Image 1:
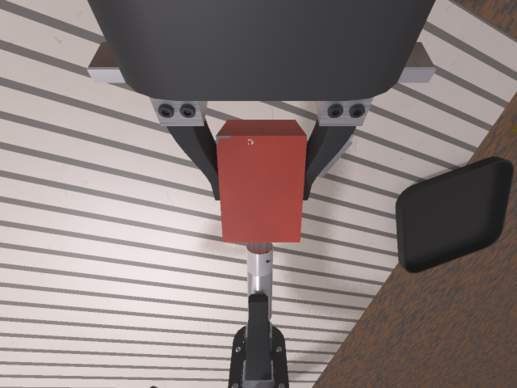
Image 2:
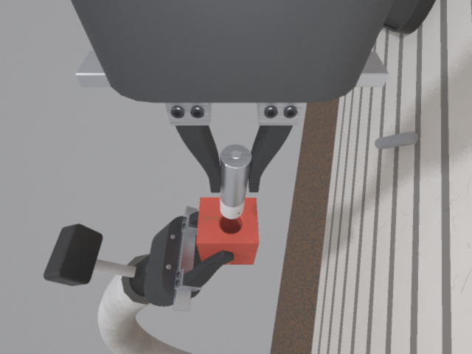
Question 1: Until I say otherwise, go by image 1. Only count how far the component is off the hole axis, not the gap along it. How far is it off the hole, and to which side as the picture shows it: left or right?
2 mm to the right

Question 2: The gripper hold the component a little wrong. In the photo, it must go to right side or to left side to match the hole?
Left side
